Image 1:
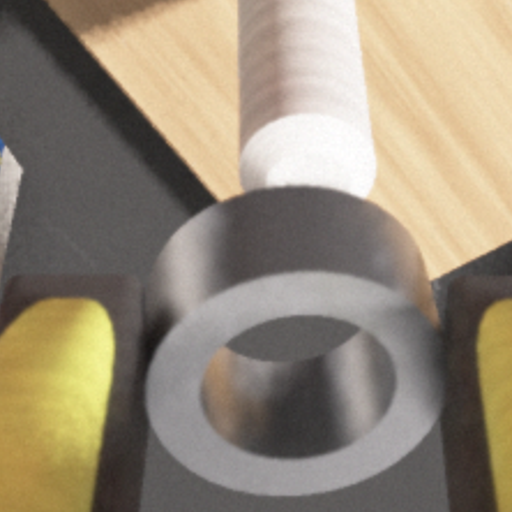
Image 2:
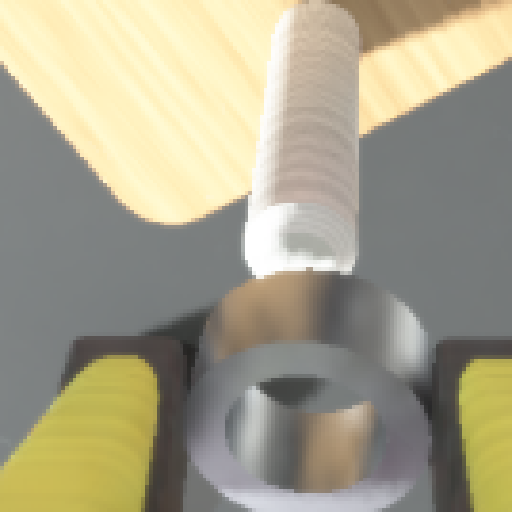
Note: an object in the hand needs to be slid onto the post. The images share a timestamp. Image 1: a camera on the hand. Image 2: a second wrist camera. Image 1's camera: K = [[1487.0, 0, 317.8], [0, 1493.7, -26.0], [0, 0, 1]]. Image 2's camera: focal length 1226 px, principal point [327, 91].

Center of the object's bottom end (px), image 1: [287, 294]
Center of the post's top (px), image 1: [308, 187]
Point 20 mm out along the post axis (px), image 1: [321, 382]
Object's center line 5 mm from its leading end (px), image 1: [293, 346]
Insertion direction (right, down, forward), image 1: [-0.05, -0.50, 0.86]
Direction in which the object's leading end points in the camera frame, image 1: [-0.10, -0.50, 0.86]
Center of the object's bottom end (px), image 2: [315, 357]
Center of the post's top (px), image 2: [299, 261]
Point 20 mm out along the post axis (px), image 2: [287, 421]
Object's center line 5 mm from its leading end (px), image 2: [310, 401]
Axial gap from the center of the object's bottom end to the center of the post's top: 12.2 mm
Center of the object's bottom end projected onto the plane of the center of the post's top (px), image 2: [320, 265]
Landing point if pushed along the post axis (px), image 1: [283, 183]

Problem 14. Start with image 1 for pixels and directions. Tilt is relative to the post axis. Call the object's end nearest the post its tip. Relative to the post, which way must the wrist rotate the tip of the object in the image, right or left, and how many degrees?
Right, 3 degrees

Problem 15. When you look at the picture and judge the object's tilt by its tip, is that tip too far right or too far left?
The tip is too far left.

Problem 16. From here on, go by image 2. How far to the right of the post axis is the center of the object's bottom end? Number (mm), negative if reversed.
1.9
